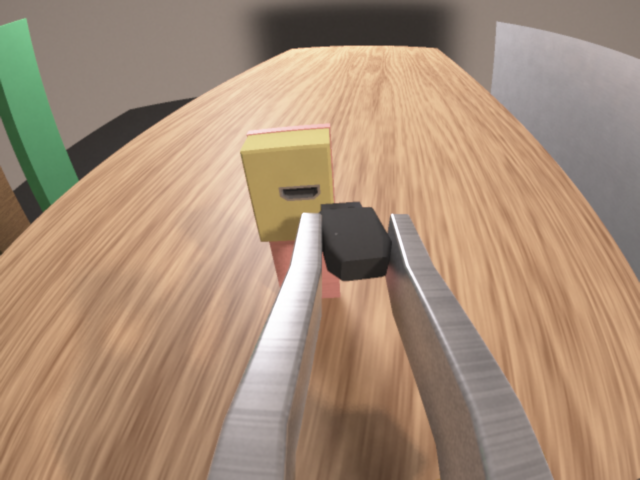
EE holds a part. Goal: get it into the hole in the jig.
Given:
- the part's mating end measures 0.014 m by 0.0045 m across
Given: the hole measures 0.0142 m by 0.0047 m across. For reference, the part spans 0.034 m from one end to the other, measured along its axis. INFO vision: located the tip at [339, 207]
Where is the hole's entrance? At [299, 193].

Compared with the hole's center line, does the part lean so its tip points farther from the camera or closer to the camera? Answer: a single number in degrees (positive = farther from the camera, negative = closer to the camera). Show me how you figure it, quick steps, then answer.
Tip at [339, 207]
30 mm back along its center line: [361, 260]
If it were straight, that would be at [344, 267]
The difference has a component of 6.0 px closer to the camera
At about 2.61 px/mm, that's 6.0 / 2.61 = 2.3 mm
Its tail end leans asin(2.3 / 30) = 4° that way, so its tip points farther from the camera
Final answer: 4
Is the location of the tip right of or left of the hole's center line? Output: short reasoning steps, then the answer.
Tip at [339, 207], hole at [299, 193]
Gap along the axis ≈ 14.3 mm
Pushed straight in, it lands at [338, 187]
Its miss has a component of 38.4 px right
Scale that way ≈ 2.57 px/mm
Offset = 38.4 / 2.57 = 14.9 mm
Final answer: right
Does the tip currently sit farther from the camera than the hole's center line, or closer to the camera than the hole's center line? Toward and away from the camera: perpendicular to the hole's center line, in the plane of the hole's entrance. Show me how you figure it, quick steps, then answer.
Tip at [339, 207], hole at [299, 193]
Gap along the axis ≈ 14.3 mm
Pushed straight in, it lands at [338, 187]
Its miss has a component of 6.5 px closer to the camera
Scale that way ≈ 2.2 px/mm
Offset = 6.5 / 2.2 = 3.0 mm
Final answer: closer
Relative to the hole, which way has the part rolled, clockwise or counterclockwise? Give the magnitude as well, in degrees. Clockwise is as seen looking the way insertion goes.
clockwise, 4°
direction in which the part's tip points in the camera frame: [-0.15, -0.57, 0.81]
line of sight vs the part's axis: 32°
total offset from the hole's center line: 15.2 mm
